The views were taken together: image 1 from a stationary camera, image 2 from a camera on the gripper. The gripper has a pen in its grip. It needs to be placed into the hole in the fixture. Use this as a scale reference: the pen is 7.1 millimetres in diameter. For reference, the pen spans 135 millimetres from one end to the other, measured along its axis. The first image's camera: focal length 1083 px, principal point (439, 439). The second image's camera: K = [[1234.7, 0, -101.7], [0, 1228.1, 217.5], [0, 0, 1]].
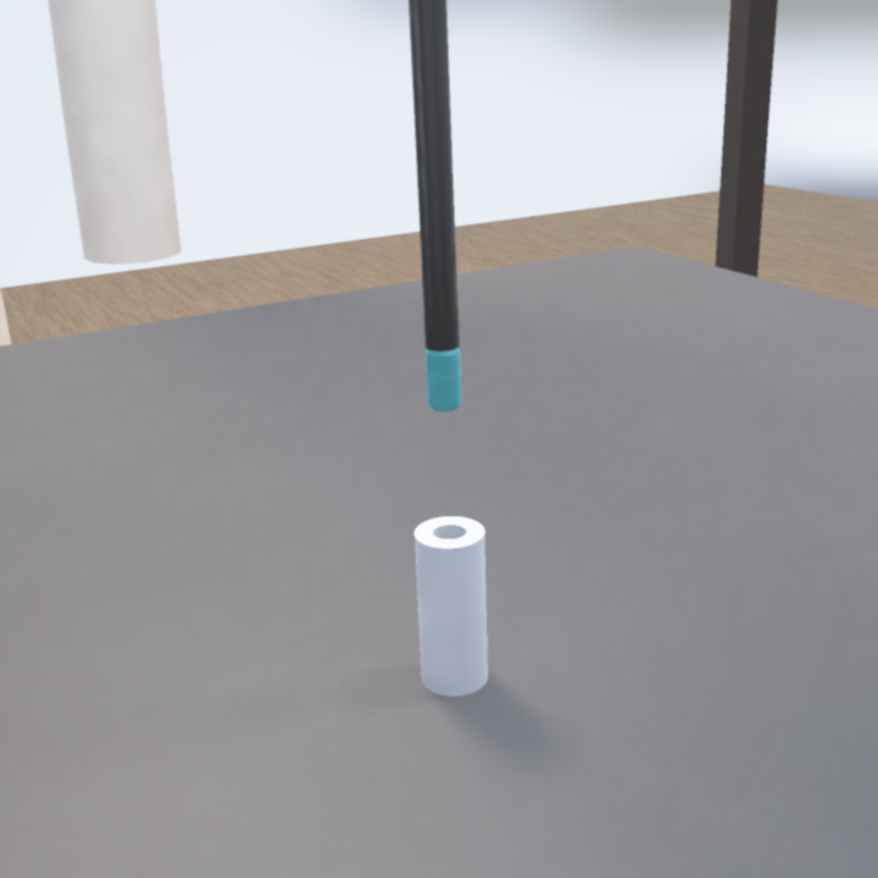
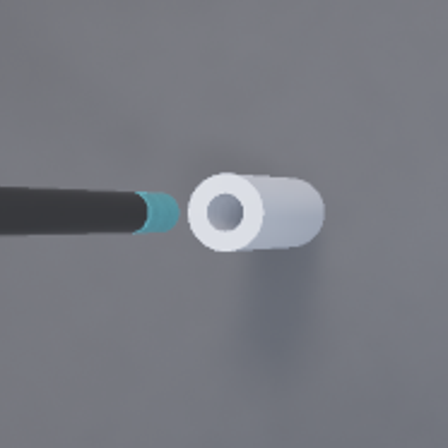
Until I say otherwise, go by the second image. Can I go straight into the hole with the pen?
Yes. It's lined up and straight, so slide it straight in.
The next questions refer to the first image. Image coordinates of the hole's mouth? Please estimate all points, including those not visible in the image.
(449, 531)
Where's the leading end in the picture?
(445, 407)
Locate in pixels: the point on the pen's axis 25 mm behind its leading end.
(440, 291)
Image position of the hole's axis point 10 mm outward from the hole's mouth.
(448, 490)
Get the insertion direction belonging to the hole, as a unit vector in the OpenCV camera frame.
[0.04, 0.93, 0.37]
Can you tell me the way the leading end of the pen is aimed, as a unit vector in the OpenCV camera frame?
[0.04, 0.93, 0.37]
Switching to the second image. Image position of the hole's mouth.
(225, 212)
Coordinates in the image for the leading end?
(162, 212)
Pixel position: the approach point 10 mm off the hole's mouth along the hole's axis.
(205, 212)
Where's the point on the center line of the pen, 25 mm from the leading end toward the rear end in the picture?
(97, 212)
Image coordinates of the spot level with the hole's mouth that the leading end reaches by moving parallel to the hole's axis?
(224, 212)
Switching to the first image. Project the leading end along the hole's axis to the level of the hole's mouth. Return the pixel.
(449, 532)
